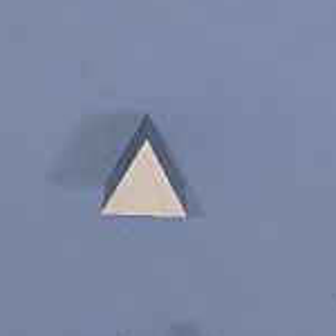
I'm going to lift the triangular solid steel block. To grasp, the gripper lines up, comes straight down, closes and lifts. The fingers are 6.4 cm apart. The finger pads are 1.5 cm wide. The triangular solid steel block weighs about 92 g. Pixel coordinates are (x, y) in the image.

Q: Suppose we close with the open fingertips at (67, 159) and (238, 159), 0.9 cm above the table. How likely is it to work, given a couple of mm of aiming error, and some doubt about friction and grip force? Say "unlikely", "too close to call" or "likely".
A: too close to call
